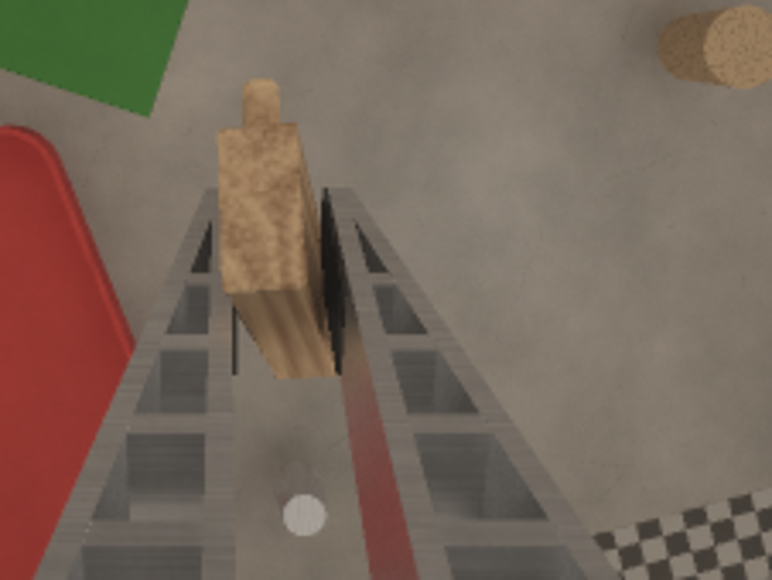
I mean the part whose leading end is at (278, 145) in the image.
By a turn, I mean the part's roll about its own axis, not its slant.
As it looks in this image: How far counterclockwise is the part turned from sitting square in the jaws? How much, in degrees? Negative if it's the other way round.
10
